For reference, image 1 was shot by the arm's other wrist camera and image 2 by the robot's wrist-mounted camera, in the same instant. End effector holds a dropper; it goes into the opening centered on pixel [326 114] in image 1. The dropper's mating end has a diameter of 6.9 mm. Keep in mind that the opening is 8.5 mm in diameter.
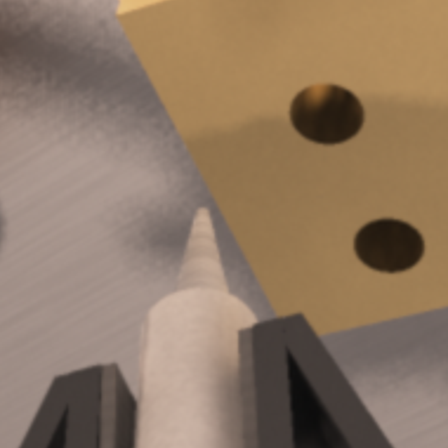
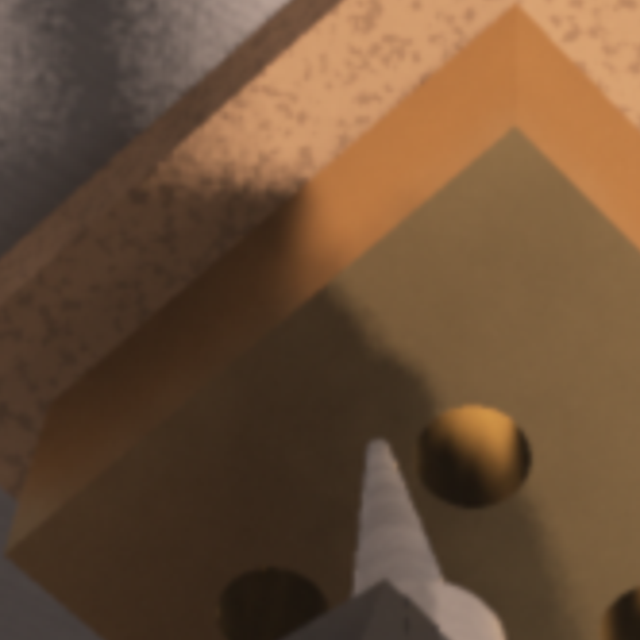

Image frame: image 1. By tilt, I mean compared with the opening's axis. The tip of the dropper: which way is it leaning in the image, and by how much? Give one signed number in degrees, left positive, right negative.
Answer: 7°
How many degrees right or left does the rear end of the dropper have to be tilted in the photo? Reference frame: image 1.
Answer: 7° left.
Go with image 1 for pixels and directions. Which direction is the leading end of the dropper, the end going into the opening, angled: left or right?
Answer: left
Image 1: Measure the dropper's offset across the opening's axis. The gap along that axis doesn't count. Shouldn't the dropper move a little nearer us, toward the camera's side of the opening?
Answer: Yes
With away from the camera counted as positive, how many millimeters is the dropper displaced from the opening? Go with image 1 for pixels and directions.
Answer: 3.7 mm
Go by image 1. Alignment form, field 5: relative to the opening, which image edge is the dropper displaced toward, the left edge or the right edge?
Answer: Left edge
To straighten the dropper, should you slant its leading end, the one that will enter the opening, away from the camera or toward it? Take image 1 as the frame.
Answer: toward
